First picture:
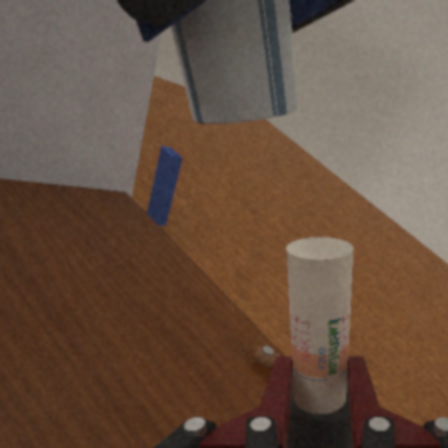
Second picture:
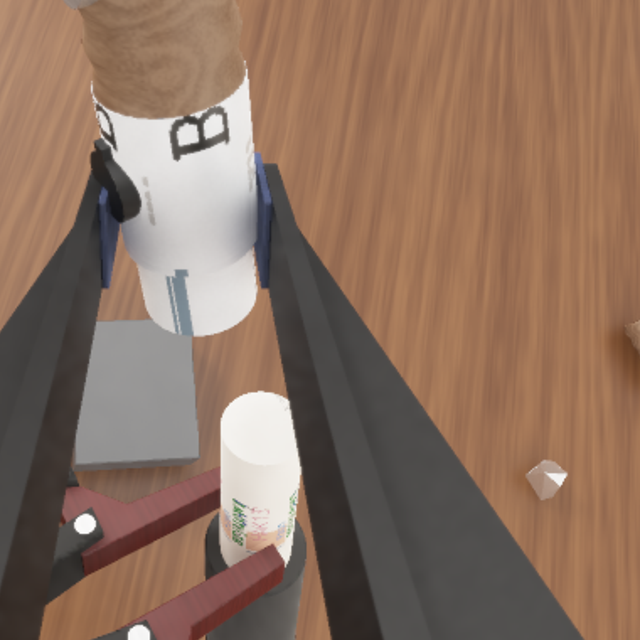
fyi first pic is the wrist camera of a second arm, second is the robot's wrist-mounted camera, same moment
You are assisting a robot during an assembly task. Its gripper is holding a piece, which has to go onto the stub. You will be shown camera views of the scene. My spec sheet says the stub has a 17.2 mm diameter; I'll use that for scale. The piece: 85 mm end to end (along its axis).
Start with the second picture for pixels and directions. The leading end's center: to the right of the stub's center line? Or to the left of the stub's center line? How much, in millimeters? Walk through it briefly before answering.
Leading end at (200, 294), stub at (262, 427)
Gap along the axis ≈ 28.8 mm
Pushed straight on, it lands at (202, 385)
Its miss has a component of 61.0 px to the left
Scale that way ≈ 4.8 px/mm
Offset = 61.0 / 4.8 = 12.7 mm
=> 12.7 mm left
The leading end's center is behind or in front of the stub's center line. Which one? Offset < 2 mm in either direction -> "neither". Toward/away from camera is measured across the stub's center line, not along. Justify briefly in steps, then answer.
The second picture: leading end at (200, 294), stub at (262, 427)
The first picture: leading end at (246, 114), stub at (320, 247)
Let g be the gap along the axis, d the offset away from the second picture's camera, and s the offset to the right in the second picture
s ≈ -12.7 mm
In the second picture it looks 23.2 mm out along the axis: 0.55 g + 0.83 d + 0.05 s = 23.2
In the first picture it looks 25.5 mm out along the axis: 0.95 g + 0.17 d + 0.27 s = 25.5
Solving: g = 28.7 mm, d = 9.7 mm
=> behind
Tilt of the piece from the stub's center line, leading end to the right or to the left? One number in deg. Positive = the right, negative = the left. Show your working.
Leading end at (200, 294)
50 mm back along its center line: (167, 66)
If it were straight, that would be at (196, 71)
The difference has a component of 29.9 px to the left
At about 6.51 px/mm, that's 29.9 / 6.51 = 4.6 mm
Its back end leans asin(4.6 / 50) = 5° that way, so its leading end points to the right
=> 5
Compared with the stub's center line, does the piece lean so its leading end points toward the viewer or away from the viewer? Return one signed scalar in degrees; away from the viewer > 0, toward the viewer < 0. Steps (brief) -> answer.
If it were straight, the piece would be seen about 42° from end-on
It's seen about 45° from end-on
Its back end leans 45 - 42 = 3° away from the viewer, so its leading end points toward the viewer
=> -3
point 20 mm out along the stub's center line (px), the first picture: (320, 159)
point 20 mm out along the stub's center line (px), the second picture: (266, 366)
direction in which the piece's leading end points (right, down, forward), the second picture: [0.11, 0.79, 0.61]
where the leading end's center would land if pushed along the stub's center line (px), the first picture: (259, 255)
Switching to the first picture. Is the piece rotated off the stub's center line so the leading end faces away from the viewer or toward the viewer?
away
